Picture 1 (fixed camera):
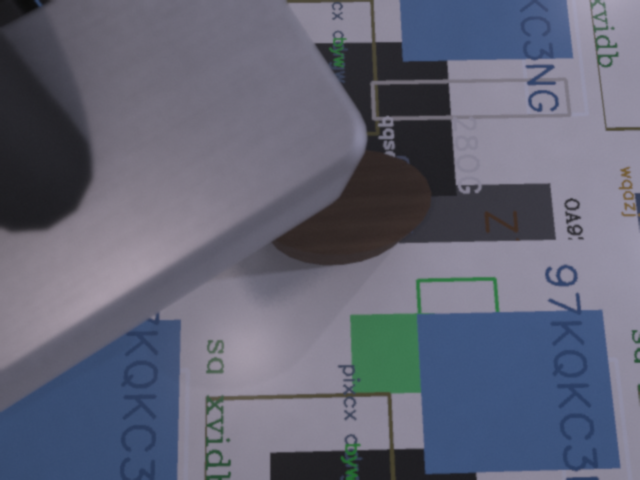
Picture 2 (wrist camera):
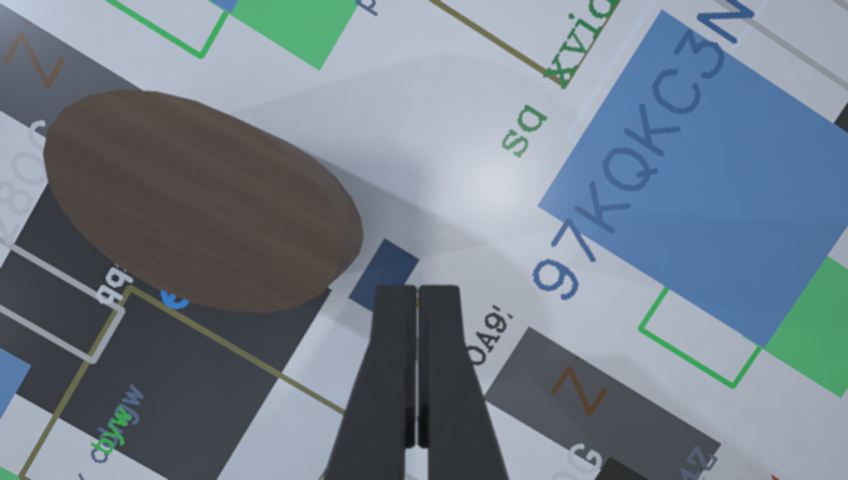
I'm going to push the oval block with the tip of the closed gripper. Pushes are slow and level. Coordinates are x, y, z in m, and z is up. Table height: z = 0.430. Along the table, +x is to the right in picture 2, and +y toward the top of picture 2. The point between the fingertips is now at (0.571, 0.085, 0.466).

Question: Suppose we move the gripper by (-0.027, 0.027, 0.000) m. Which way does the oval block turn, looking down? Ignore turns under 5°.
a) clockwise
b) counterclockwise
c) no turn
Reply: b

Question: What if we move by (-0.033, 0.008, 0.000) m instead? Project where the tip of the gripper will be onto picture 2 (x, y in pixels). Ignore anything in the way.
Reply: (283, 274)
